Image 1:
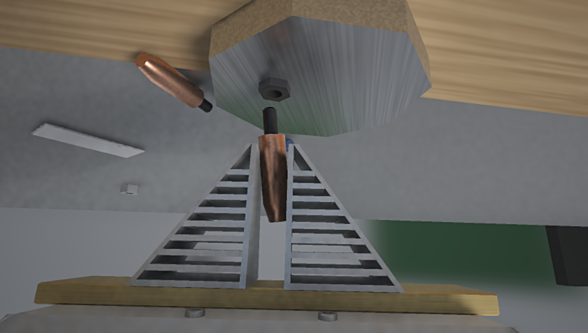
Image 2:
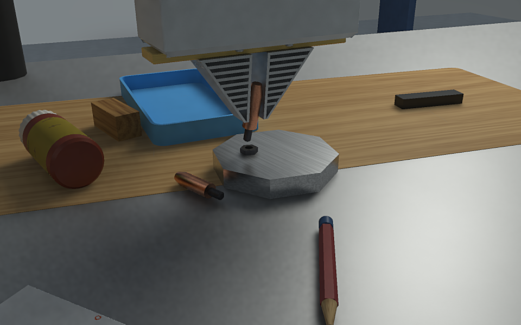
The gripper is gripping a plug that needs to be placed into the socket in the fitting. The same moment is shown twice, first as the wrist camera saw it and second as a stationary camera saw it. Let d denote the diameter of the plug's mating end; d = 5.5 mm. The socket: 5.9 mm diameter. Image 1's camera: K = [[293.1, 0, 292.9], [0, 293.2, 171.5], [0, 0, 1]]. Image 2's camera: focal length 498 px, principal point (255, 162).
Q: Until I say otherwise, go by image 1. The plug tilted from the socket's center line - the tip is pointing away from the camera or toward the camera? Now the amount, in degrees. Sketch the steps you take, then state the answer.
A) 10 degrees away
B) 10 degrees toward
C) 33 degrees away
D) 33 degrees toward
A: Tip at (269, 108)
30 mm back along its center line: (275, 186)
If it were straight, that would be at (265, 185)
The difference has a component of 3.0 px away from the camera
At about 0.57 px/mm, that's 3.0 / 0.57 = 5.3 mm
Its back end leans asin(5.3 / 30) = 10° that way, so its tip points toward the camera
So: B
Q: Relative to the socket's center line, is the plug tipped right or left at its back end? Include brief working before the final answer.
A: Tip at (269, 108)
30 mm back along its center line: (275, 186)
If it were straight, that would be at (265, 185)
The difference has a component of 9.7 px right
At about 2.74 px/mm, that's 9.7 / 2.74 = 3.5 mm
Its back end leans asin(3.5 / 30) = 7° that way, so its tip points left
So: Right
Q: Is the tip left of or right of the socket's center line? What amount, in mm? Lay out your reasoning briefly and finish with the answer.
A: Tip at (269, 108), socket at (274, 93)
Gap along the axis ≈ 5.9 mm
Pushed straight in, it lands at (270, 94)
Its miss has a component of 4.5 px left
Scale that way ≈ 2.6 px/mm
Offset = 4.5 / 2.6 = 1.7 mm
So: 1.7 mm left
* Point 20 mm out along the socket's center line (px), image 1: (272, 142)
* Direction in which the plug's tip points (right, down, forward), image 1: [-0.08, -0.99, 0.07]
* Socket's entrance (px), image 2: (248, 147)
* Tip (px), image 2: (246, 140)
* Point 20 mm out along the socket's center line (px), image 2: (248, 120)
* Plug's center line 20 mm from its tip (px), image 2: (251, 114)
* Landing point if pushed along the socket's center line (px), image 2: (246, 148)
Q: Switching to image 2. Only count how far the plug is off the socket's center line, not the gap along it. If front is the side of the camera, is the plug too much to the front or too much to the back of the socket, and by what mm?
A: Too much to the front, 1.2 mm.
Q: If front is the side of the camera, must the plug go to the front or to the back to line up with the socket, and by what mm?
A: To the back, 1.2 mm.
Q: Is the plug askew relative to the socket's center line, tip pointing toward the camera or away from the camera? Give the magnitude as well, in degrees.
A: 7 degrees away
